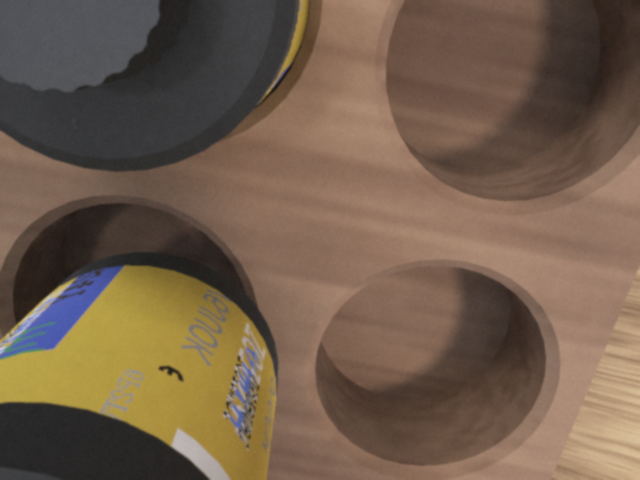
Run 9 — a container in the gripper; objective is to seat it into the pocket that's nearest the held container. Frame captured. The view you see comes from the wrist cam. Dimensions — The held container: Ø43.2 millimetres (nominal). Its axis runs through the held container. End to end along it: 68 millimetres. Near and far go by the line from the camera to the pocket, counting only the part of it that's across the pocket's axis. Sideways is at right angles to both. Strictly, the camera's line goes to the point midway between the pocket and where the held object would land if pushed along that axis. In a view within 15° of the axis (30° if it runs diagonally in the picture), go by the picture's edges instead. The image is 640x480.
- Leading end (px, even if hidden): [158, 361]
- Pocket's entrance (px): [128, 321]
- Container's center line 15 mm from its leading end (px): [134, 410]
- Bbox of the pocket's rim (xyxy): [8, 206, 248, 422]
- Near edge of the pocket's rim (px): [183, 224]
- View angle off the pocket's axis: 32°
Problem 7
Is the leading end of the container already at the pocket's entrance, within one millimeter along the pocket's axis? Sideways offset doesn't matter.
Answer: No
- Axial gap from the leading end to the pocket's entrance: 5.1 mm
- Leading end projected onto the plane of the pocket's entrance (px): [166, 346]
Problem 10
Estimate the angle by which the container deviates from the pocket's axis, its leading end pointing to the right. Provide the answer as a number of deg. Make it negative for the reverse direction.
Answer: 0
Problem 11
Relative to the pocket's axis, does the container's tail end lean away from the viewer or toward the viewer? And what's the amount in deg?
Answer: 1° toward
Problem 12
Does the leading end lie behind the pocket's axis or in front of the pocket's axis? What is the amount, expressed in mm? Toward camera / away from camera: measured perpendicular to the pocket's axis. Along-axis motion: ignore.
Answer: 1.0 mm behind
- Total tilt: 1°
